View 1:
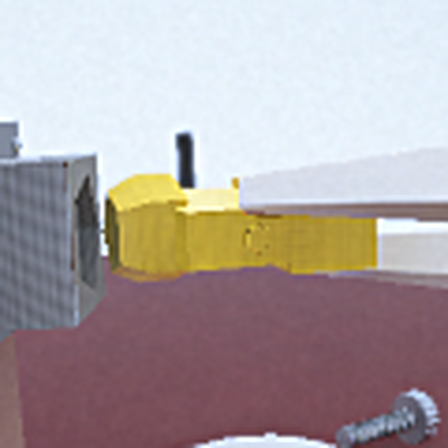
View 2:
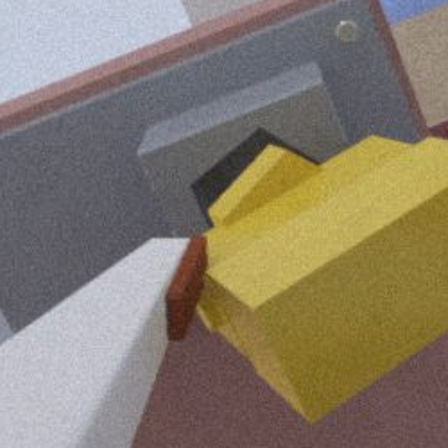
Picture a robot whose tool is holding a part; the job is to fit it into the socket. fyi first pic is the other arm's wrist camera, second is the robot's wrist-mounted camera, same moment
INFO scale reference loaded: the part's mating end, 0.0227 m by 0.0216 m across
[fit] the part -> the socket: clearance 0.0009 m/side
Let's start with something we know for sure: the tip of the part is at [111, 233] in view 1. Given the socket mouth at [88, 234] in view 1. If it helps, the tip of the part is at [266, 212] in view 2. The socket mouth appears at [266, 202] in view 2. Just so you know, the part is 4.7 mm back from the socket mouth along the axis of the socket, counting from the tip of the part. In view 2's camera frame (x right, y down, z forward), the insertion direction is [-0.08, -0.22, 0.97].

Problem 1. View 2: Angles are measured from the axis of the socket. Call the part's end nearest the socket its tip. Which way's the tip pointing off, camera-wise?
Away from the camera.
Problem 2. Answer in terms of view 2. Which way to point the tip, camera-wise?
Toward the camera.
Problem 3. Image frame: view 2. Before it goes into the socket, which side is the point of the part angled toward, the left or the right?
It's angled toward the left.
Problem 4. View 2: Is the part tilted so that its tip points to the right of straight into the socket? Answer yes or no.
no
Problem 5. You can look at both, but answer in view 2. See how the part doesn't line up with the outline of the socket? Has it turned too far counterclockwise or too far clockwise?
counterclockwise
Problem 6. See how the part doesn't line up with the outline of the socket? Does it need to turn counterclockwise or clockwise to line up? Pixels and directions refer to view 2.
clockwise
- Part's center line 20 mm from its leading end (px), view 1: [207, 225]
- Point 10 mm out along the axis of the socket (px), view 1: [137, 231]
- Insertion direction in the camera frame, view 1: [-0.99, 0.02, 0.13]
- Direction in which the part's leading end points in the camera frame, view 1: [-0.97, 0.13, -0.22]
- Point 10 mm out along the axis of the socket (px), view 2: [266, 222]
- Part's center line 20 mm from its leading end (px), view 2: [313, 235]
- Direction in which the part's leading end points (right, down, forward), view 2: [-0.41, -0.07, 0.91]
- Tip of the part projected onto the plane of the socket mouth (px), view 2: [266, 202]
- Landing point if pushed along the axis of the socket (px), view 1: [88, 234]
